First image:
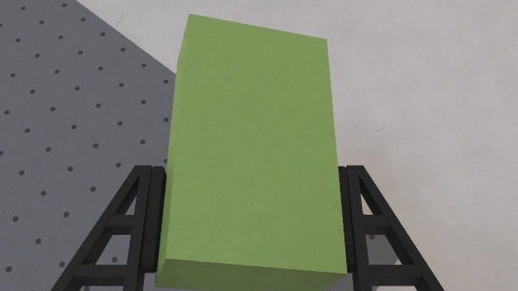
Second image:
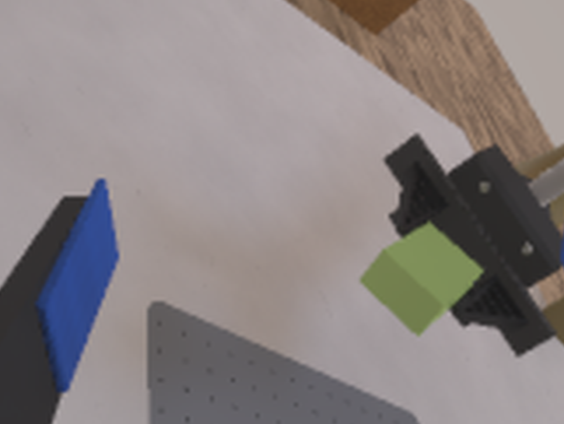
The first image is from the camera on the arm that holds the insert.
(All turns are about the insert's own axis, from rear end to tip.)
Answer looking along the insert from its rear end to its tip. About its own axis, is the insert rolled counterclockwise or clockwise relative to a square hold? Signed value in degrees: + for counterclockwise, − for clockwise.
-15.4

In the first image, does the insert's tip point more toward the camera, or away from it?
away

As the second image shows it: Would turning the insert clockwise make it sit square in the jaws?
yes

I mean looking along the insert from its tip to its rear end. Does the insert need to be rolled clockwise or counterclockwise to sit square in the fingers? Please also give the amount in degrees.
clockwise, 15.4 degrees
